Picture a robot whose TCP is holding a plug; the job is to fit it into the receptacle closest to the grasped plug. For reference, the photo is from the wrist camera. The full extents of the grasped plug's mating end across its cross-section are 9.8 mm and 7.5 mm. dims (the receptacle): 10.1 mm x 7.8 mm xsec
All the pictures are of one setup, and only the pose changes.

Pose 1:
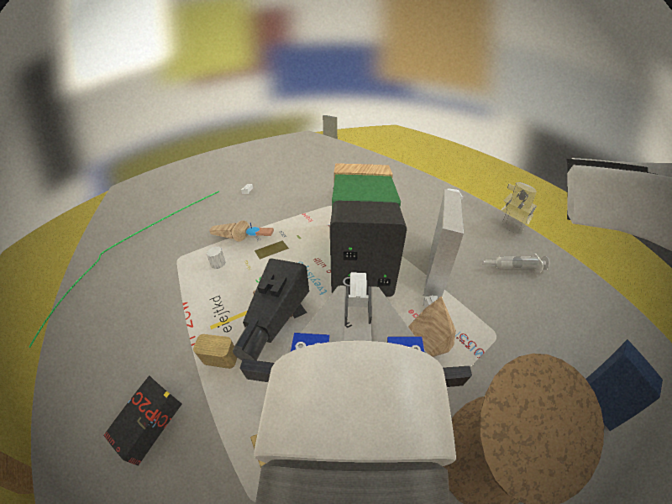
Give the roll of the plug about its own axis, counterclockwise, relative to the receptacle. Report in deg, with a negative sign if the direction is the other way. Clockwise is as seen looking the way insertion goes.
-1

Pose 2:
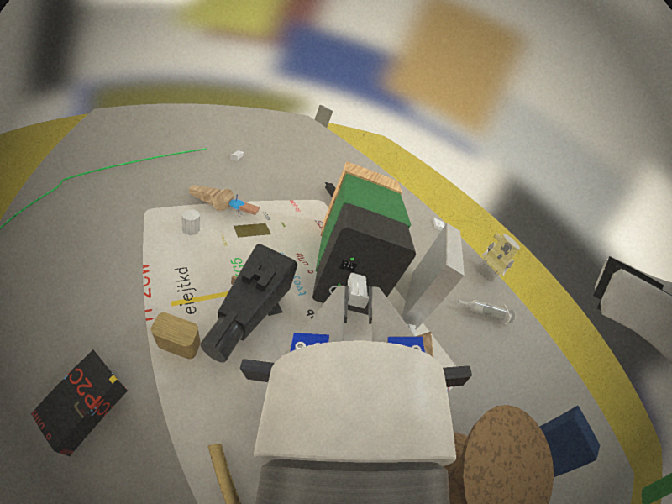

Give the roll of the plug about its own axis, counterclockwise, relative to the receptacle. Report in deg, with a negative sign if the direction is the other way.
2

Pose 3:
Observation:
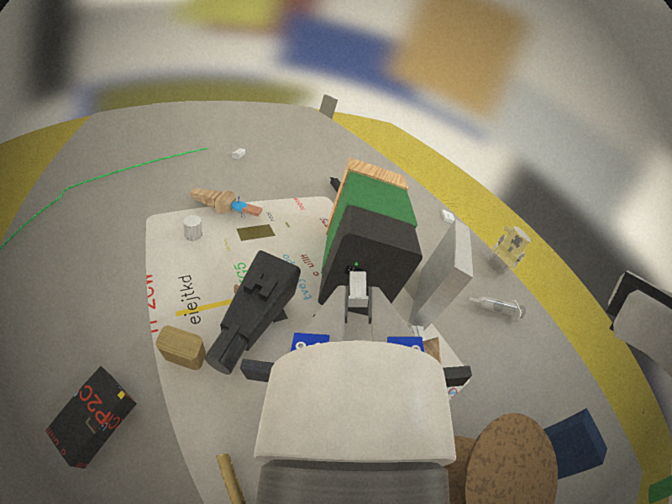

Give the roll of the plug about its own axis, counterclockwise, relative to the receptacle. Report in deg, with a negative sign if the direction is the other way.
17

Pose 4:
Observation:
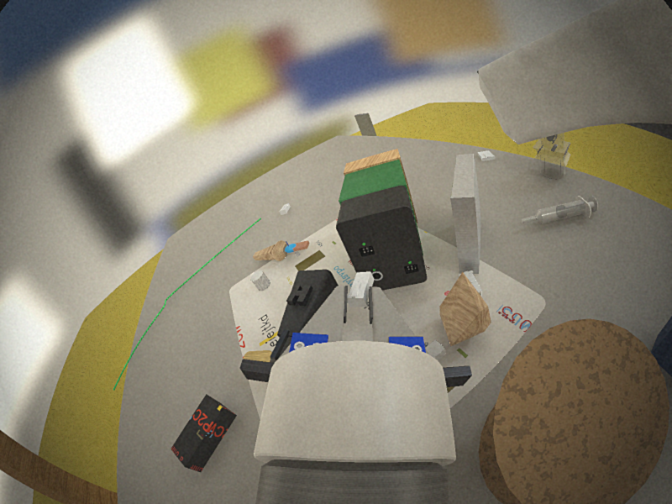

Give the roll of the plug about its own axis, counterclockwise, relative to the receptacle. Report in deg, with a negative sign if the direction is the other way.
1

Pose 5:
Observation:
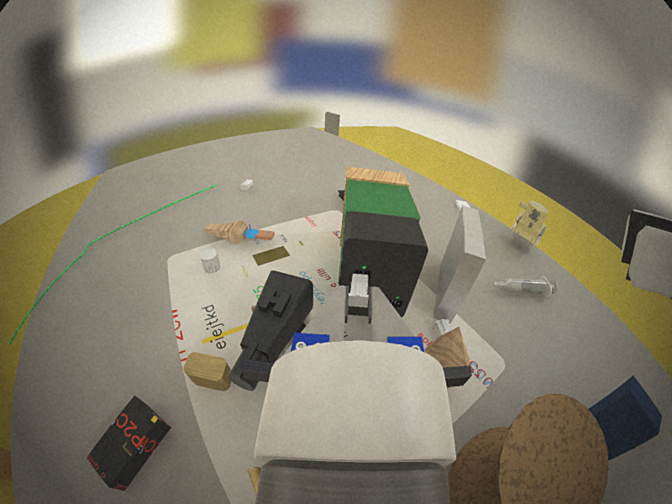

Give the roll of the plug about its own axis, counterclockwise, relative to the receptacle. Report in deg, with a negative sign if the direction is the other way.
4

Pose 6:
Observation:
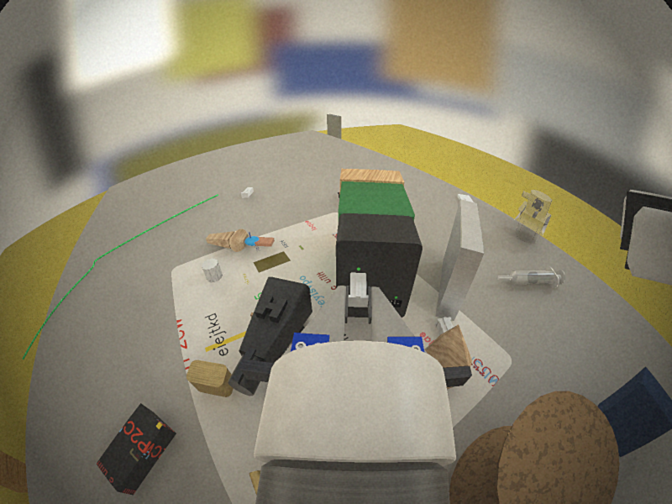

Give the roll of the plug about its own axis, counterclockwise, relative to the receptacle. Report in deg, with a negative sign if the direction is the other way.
0

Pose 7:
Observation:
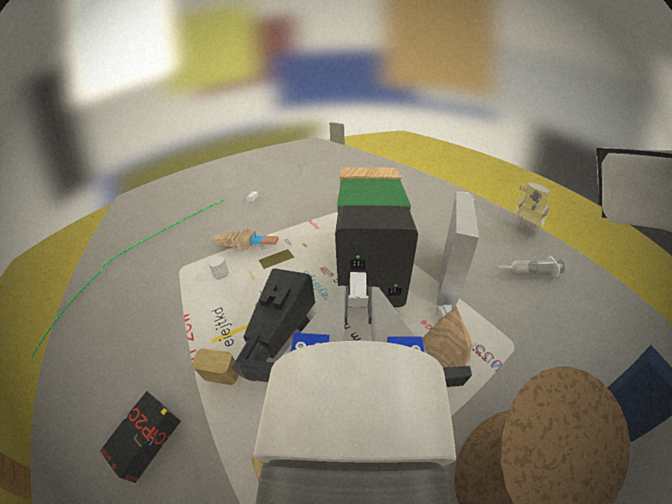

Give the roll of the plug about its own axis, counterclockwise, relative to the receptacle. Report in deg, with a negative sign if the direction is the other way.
-2

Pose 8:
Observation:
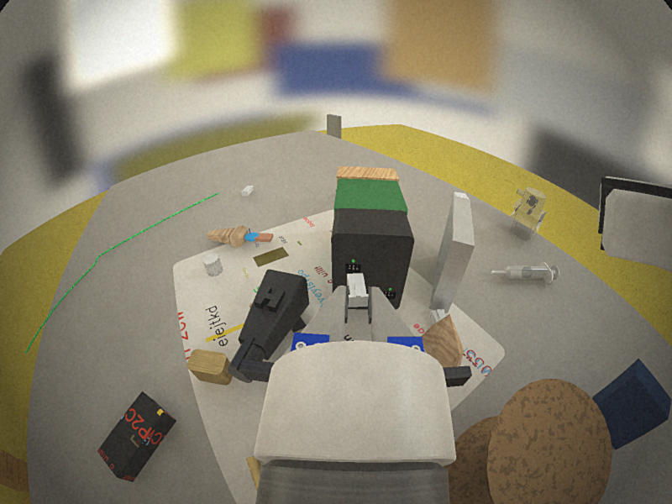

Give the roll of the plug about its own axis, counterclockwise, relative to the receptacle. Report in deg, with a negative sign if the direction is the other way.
0
